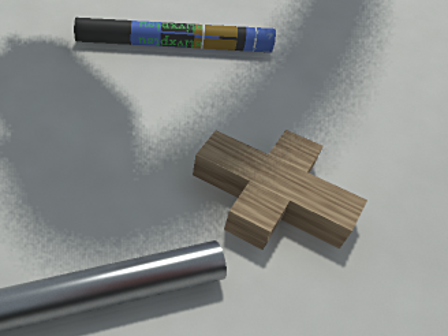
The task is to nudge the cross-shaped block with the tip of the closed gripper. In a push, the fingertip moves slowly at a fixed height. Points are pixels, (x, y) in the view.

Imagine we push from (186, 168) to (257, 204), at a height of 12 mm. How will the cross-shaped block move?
It slides, and turns counterclockwise by about 15° (seen from above).
